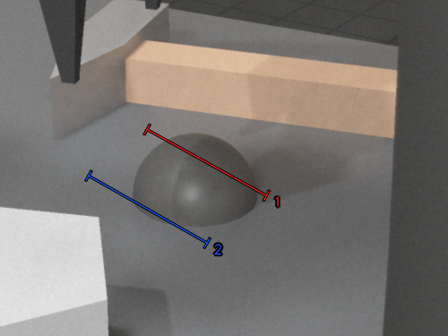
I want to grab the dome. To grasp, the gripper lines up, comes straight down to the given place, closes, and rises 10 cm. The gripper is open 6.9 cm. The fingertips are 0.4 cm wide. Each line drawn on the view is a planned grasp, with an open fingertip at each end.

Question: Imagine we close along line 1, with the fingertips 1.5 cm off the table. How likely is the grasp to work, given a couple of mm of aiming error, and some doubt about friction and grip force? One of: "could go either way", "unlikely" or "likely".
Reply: unlikely
